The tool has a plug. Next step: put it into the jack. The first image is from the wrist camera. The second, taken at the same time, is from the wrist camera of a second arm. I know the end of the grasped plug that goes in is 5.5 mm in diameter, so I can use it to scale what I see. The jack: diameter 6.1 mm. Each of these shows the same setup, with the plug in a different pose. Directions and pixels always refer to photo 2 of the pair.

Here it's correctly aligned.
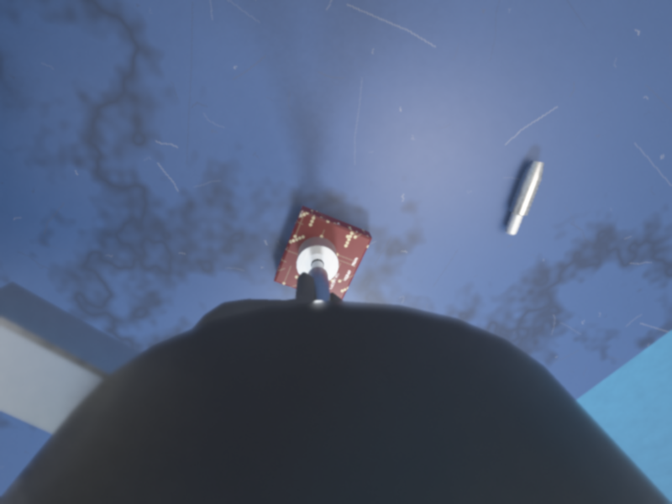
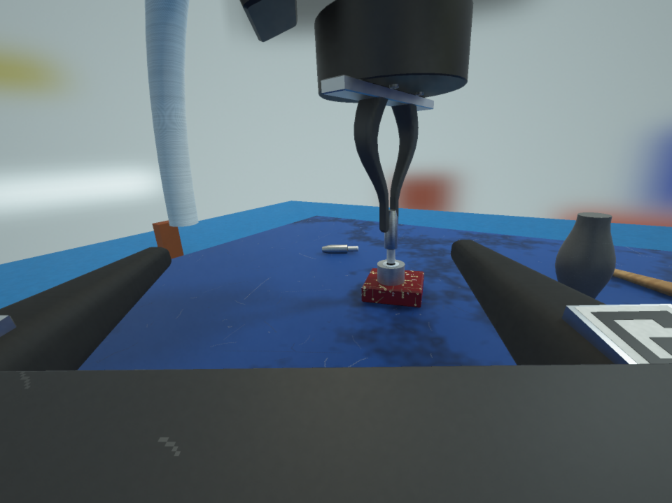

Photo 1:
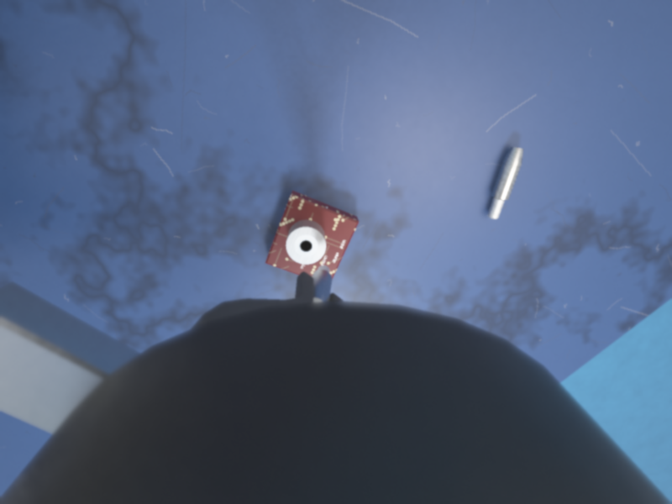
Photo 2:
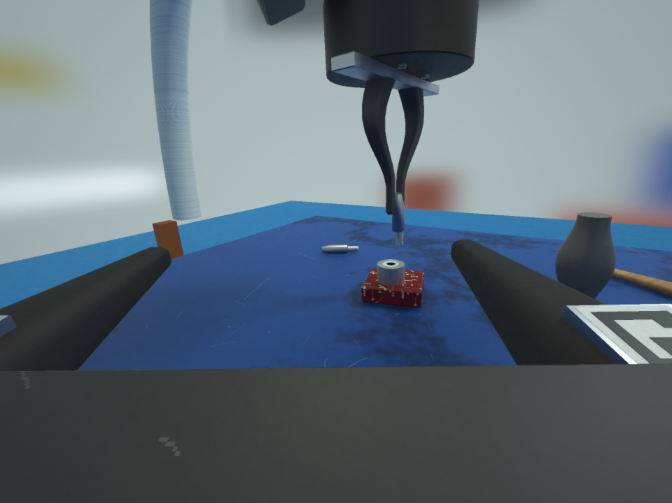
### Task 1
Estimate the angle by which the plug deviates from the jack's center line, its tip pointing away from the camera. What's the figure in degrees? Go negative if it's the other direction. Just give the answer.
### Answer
7
